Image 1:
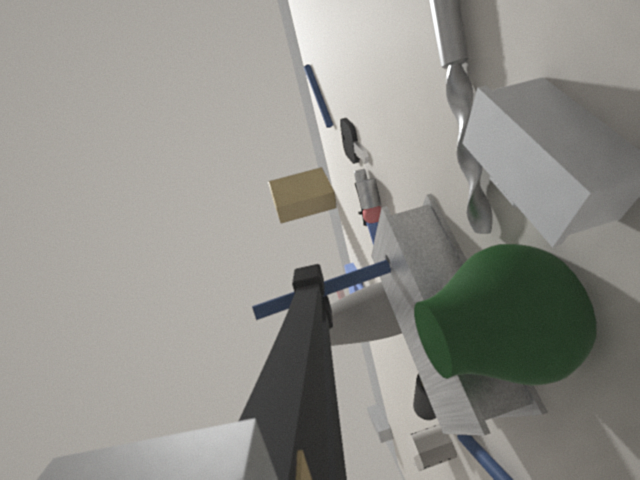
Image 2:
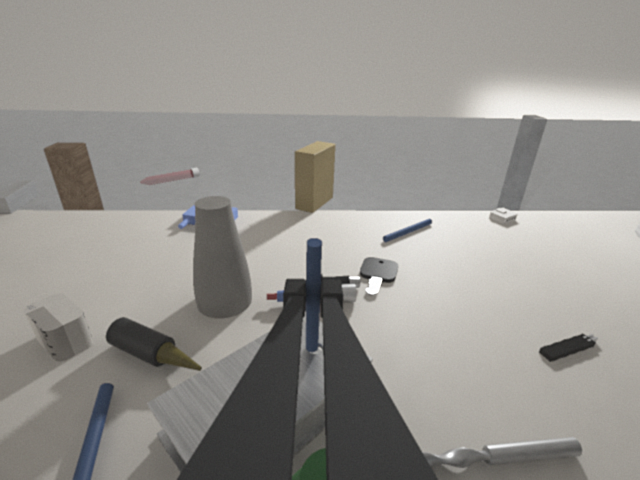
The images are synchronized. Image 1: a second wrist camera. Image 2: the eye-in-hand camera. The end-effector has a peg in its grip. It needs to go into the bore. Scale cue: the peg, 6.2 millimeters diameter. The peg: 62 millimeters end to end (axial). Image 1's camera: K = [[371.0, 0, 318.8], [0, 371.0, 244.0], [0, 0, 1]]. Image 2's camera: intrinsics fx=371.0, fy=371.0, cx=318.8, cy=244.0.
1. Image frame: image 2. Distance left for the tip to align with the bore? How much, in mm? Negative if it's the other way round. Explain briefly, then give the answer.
Tip at (312, 347), bore at (315, 348)
Gap along the axis ≈ 0.5 mm
Pushed straight in, it lands at (312, 347)
Its miss has a component of 3.4 px left
Scale that way ≈ 2.06 px/mm
Offset = 3.4 / 2.06 = 1.7 mm
Answer: -1.7

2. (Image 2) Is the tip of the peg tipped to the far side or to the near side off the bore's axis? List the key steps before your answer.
Tip at (312, 347)
50 mm back along its center line: (313, 266)
If it were straight, that would be at (313, 259)
The difference has a component of 6.8 px to the near side
At about 1.28 px/mm, that's 6.8 / 1.28 = 5.3 mm
Its back end leans asin(5.3 / 50) = 6° that way, so its tip points to the far side
Answer: far side

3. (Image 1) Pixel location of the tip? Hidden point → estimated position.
(387, 266)

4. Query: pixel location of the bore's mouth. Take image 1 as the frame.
(388, 262)

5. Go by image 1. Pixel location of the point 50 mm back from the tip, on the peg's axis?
(281, 303)

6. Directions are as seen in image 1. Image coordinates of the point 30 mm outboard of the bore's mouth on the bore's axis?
(323, 281)

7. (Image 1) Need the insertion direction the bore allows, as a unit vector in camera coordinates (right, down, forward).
[0.96, -0.27, 0.10]

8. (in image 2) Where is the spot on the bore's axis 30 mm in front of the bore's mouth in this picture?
(316, 298)

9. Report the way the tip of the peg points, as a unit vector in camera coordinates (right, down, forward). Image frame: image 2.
[-0.03, 0.82, 0.58]

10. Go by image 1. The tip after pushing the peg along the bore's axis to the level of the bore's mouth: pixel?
(388, 266)
